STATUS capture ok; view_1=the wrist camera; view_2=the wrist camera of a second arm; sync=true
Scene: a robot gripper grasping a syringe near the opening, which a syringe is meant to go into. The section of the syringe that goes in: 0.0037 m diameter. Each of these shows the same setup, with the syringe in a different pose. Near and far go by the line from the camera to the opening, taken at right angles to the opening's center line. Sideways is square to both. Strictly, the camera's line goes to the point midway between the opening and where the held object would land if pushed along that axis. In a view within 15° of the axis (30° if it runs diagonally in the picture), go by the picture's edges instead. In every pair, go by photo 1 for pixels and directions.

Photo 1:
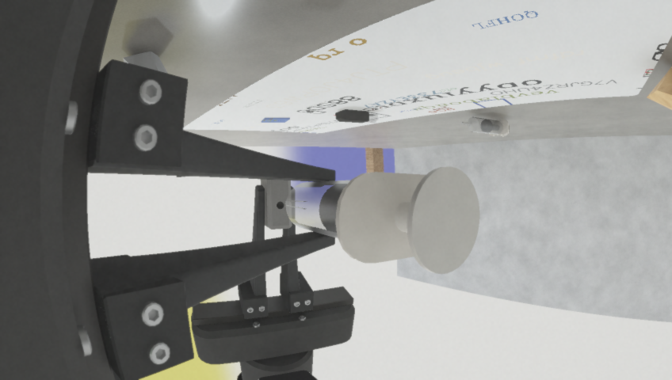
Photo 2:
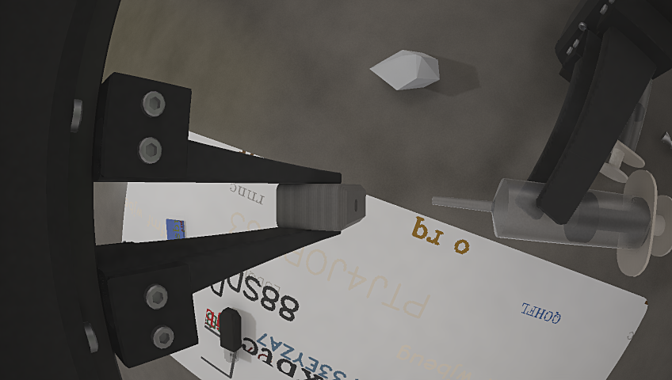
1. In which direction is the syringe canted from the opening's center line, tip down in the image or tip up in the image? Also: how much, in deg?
0 degrees

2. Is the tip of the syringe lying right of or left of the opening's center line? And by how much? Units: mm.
left, 2 mm
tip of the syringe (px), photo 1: x=288, y=203

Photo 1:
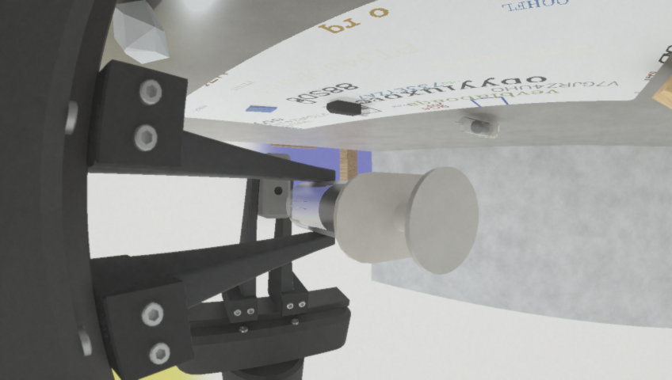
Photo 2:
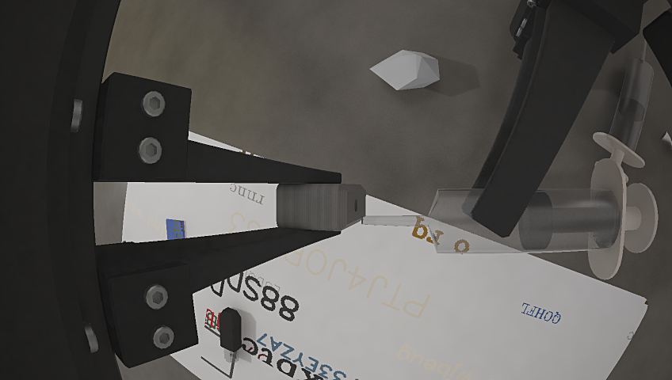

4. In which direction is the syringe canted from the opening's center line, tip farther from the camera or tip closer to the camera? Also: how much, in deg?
farther, 1 degree

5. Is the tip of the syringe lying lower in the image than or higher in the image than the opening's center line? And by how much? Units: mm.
lower, 6 mm
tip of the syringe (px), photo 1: x=288, y=203

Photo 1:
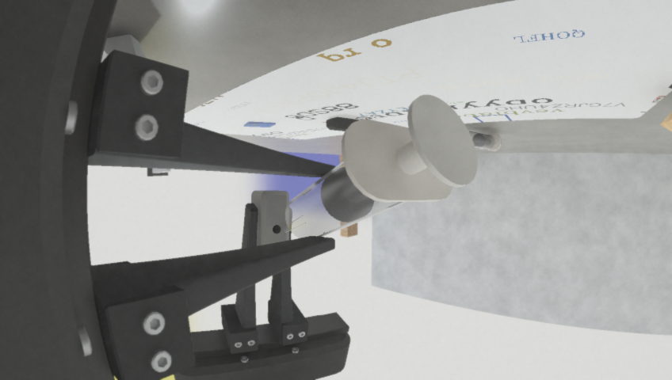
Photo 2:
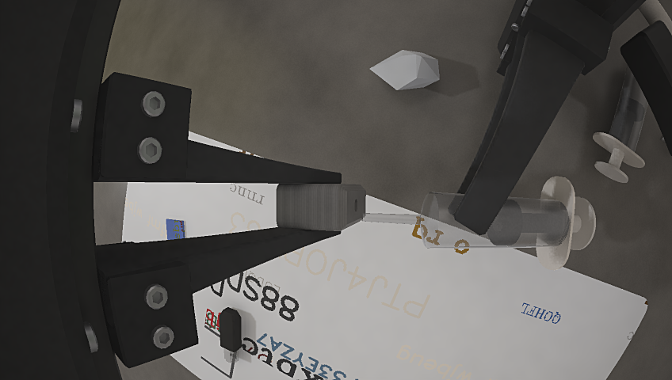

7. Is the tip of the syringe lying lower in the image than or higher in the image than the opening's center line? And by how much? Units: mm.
higher, 2 mm
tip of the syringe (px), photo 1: x=285, y=229

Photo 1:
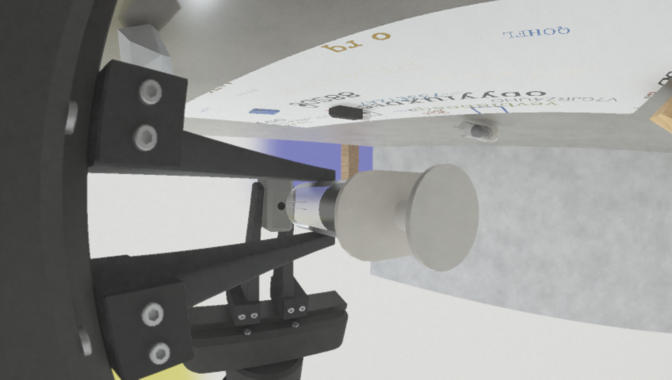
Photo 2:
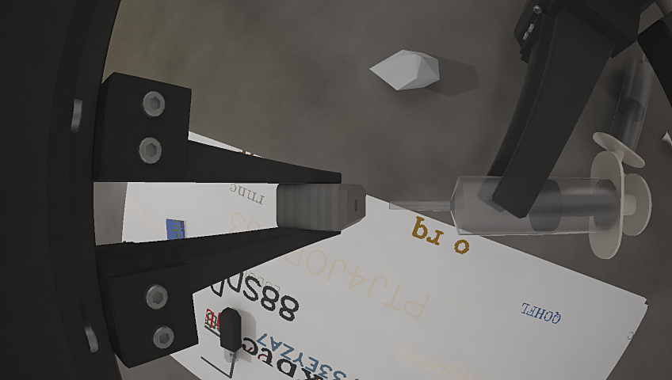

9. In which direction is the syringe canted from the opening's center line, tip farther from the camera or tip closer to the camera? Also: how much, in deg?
farther, 1 degree

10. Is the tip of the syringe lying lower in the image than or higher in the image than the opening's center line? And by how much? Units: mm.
higher, 2 mm
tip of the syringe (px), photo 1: x=288, y=204
